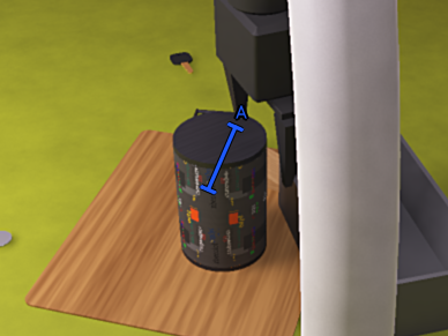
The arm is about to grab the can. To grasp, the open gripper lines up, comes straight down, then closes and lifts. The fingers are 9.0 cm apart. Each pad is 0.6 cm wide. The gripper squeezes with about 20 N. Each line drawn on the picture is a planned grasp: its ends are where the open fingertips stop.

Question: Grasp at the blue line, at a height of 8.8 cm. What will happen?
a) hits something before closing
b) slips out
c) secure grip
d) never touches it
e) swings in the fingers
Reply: c
